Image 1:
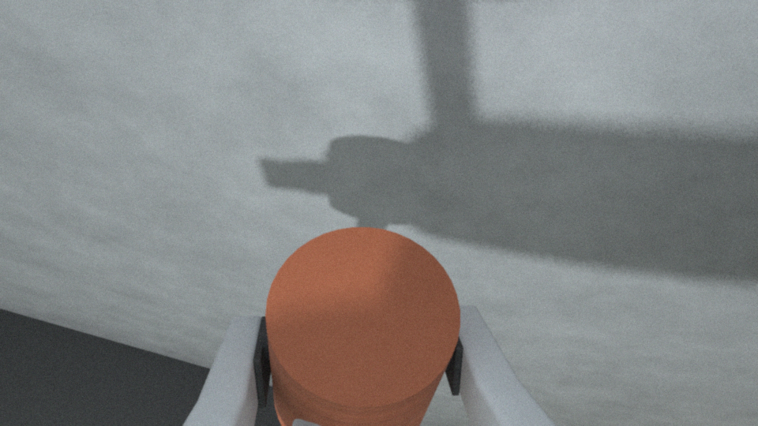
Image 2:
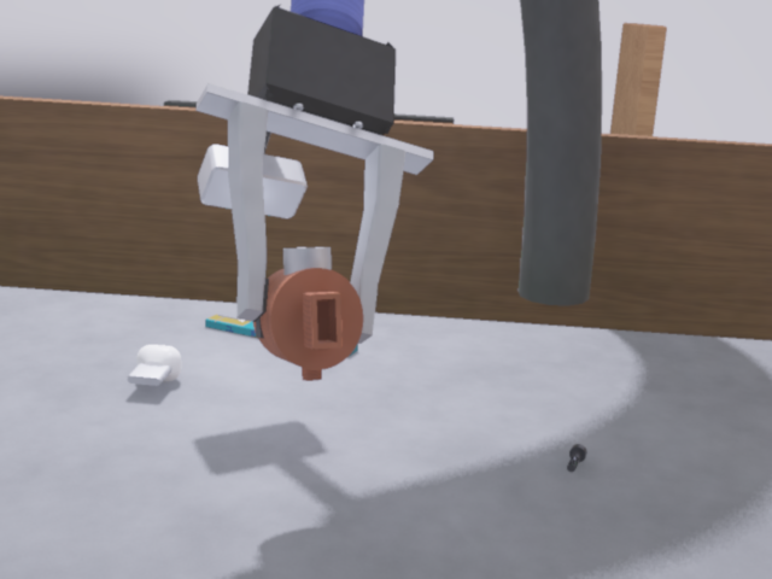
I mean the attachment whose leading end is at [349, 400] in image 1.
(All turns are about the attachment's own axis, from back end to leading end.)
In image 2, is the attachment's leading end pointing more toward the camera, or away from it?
toward

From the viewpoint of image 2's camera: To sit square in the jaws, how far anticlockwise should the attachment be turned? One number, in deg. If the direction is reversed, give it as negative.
-15

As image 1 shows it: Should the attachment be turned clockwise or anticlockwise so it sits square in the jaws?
anticlockwise

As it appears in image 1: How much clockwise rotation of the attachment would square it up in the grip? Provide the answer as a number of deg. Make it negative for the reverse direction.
-15

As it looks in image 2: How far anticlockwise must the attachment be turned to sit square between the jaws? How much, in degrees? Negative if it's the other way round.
-15
